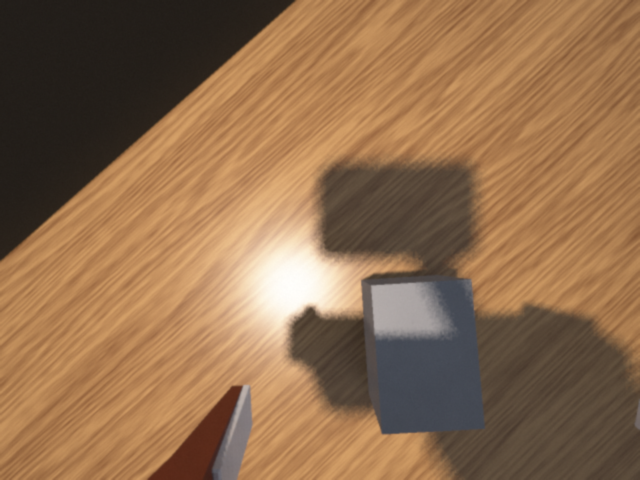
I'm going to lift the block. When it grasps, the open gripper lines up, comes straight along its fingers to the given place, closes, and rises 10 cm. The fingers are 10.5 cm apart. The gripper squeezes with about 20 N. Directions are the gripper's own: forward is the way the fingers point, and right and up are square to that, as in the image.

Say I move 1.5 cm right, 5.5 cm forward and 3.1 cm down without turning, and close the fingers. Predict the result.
The fingers miss it, and close on air.

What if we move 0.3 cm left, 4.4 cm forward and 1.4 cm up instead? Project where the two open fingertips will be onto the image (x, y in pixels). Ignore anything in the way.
(265, 299) and (536, 298)

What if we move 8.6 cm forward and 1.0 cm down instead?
(286, 314) and (490, 313)

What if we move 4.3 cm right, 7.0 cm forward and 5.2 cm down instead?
(371, 403) and (584, 403)

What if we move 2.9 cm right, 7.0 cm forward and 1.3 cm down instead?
(343, 333) and (567, 332)
